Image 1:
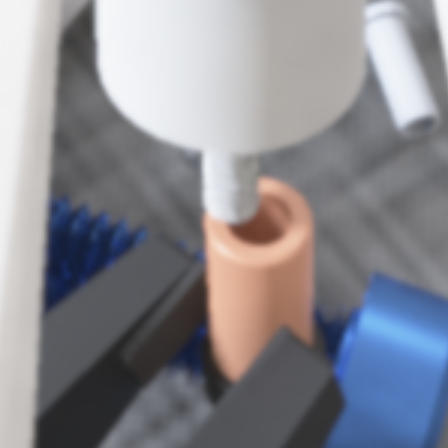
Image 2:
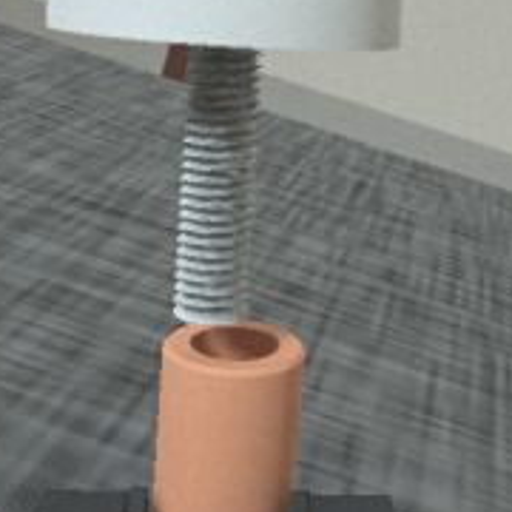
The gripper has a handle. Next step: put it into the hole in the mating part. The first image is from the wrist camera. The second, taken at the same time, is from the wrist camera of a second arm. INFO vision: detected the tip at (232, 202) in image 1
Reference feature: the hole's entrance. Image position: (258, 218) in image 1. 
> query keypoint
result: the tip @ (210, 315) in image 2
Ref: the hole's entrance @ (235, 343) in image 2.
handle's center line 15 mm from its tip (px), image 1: (231, 102)
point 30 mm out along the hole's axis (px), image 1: (253, 23)
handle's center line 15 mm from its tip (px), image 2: (221, 126)
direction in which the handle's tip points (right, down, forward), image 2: [-0.07, 0.99, 0.09]
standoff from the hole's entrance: 3 mm
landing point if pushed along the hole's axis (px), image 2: (208, 351)
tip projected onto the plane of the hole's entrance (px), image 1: (232, 220)

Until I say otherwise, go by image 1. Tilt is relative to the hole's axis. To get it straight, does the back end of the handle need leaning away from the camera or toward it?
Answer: Toward the camera

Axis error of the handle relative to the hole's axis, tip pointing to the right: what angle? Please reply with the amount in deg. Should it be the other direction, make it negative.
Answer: -1

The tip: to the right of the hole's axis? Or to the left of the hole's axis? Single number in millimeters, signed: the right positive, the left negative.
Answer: -3

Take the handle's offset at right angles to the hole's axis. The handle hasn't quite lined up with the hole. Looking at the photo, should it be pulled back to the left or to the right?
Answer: It should be pulled back to the right.

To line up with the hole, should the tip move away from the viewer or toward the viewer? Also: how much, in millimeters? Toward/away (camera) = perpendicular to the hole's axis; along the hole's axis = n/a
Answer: 0 mm

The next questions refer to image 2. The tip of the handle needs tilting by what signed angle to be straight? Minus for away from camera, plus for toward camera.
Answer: -3°

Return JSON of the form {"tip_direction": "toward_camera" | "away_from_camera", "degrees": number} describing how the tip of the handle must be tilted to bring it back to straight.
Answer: {"tip_direction": "away_from_camera", "degrees": 3}
